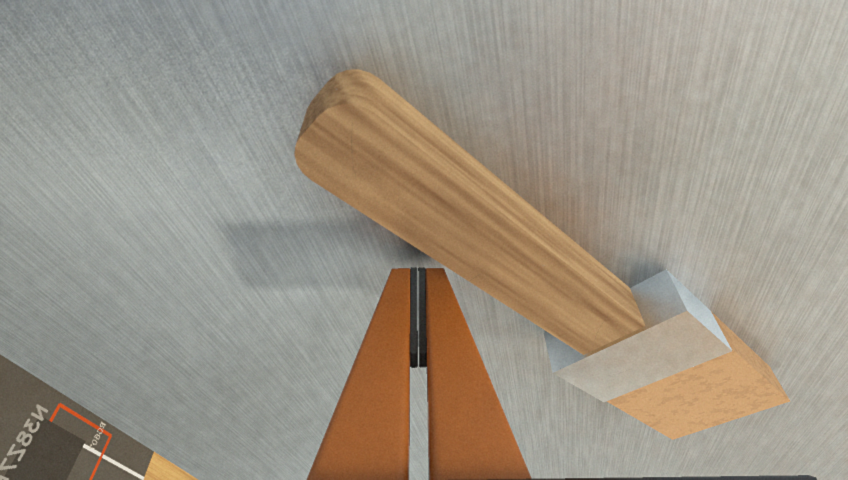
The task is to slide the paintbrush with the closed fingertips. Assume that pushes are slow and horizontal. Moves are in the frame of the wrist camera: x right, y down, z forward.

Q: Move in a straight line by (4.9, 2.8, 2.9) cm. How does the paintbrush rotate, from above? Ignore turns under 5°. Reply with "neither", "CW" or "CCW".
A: CCW

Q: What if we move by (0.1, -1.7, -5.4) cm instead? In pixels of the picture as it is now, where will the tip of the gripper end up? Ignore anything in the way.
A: (419, 170)
